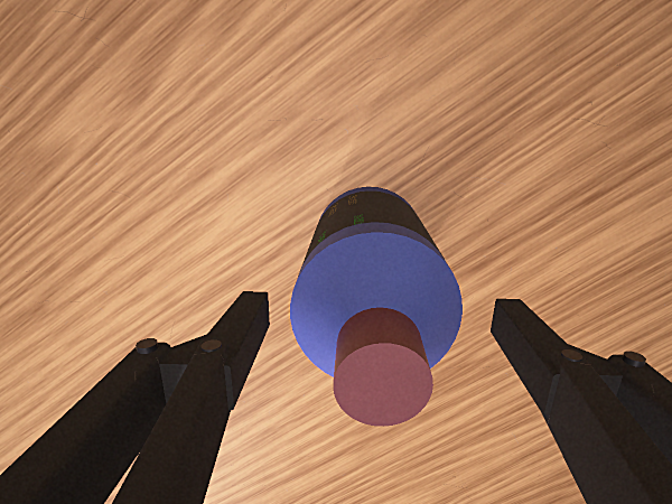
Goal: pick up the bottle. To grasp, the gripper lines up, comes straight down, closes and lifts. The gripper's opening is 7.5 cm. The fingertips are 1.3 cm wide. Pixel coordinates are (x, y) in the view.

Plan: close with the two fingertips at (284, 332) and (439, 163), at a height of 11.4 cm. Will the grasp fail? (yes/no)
yes
